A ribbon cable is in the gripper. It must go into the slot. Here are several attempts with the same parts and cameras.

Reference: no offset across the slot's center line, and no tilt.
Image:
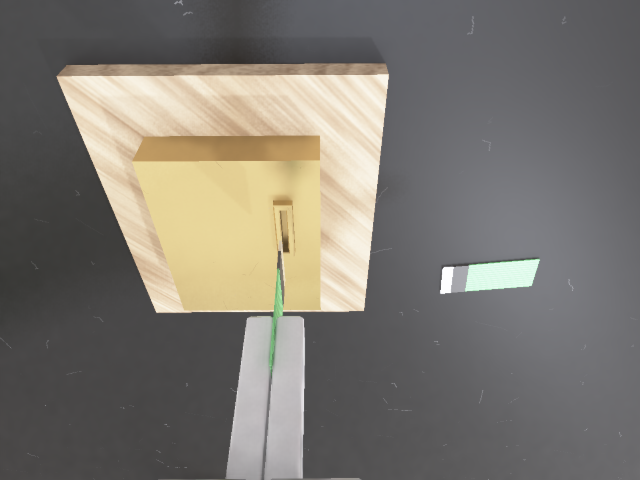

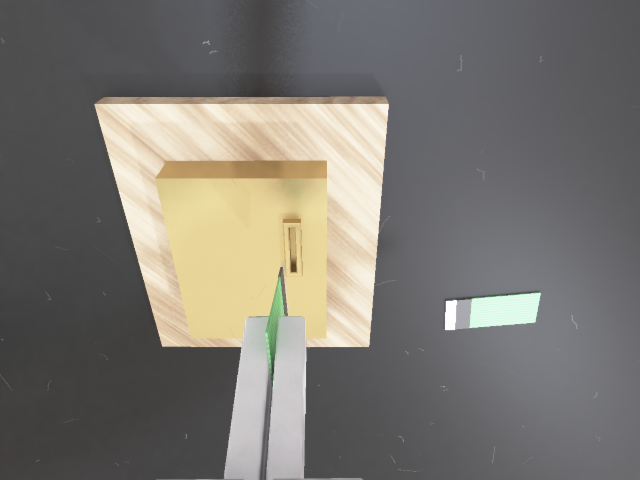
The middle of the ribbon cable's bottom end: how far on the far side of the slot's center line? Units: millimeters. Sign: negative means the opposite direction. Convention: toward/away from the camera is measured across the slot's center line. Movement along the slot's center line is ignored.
3

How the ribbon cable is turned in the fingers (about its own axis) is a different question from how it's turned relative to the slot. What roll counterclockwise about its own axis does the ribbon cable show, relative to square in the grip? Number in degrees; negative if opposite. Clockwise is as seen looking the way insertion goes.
4

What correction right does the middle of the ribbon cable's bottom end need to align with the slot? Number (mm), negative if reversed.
1

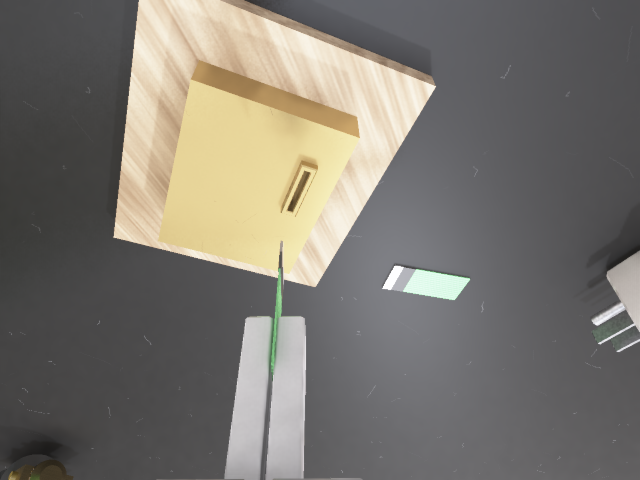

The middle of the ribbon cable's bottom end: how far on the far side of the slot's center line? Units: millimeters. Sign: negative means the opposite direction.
3

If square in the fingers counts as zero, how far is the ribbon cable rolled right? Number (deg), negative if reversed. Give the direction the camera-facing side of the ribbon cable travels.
3

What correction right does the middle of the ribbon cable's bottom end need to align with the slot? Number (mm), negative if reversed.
3

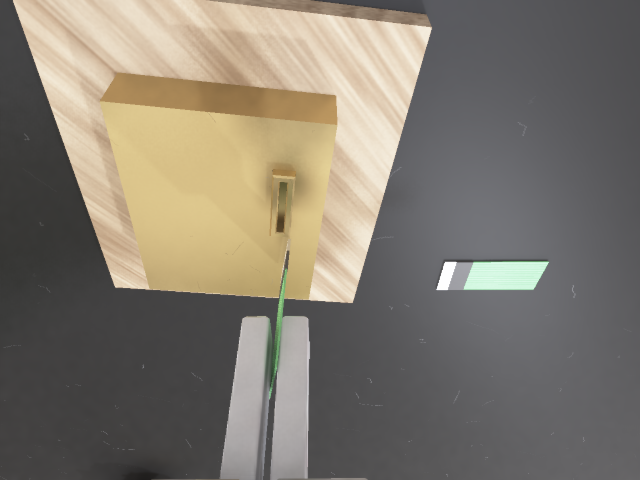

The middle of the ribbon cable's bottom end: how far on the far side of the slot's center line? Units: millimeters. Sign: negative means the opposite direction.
18

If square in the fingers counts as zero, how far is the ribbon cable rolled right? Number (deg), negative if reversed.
10

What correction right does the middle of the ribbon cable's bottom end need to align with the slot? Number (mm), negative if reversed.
-2

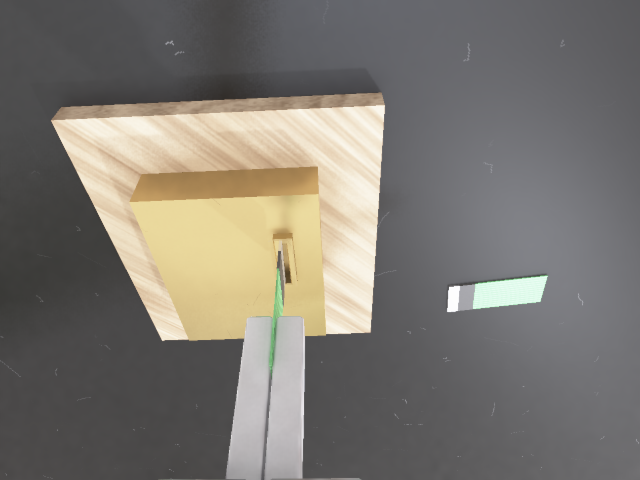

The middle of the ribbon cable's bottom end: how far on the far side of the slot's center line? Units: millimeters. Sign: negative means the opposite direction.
-6

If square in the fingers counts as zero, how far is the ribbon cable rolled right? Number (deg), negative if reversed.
0

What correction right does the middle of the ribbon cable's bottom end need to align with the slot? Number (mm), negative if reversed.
1

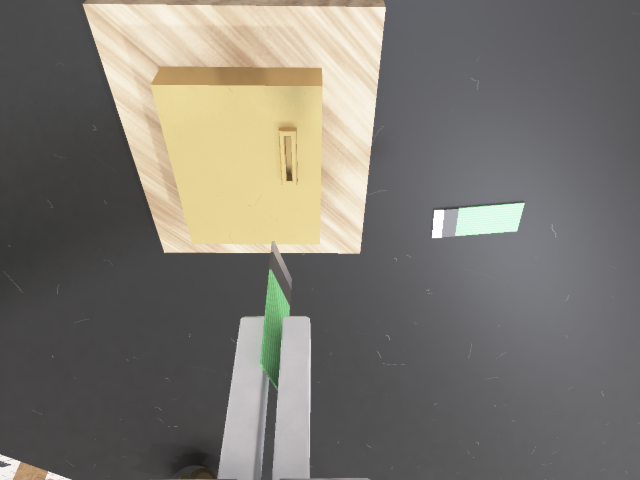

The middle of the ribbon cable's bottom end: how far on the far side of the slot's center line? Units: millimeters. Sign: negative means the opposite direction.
9

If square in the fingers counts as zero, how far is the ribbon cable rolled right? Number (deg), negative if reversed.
-14

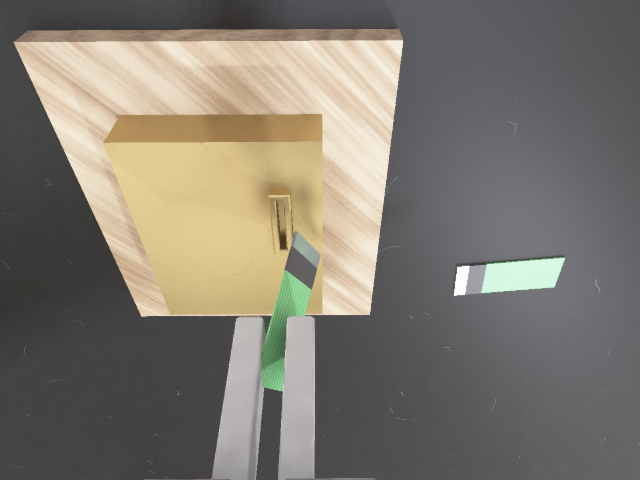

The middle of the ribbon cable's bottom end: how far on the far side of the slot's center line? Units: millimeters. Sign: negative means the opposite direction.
2

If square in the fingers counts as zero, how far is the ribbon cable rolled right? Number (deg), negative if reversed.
-21

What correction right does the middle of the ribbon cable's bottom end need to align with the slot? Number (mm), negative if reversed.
-7

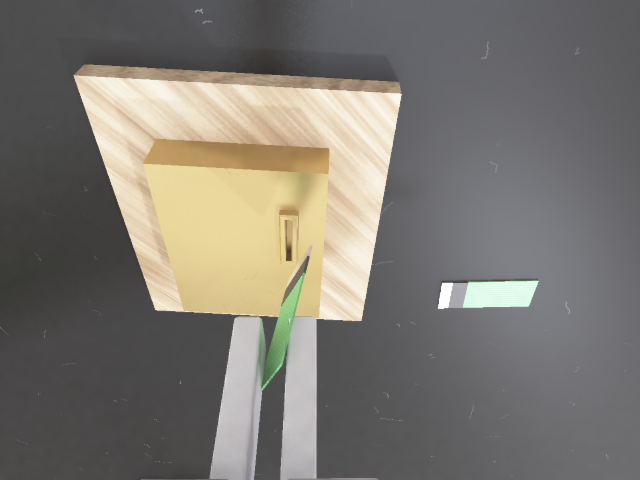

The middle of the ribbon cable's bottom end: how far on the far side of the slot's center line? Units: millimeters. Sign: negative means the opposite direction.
-3

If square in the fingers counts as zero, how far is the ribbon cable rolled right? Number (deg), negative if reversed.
24

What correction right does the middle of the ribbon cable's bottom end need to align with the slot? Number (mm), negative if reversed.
-4
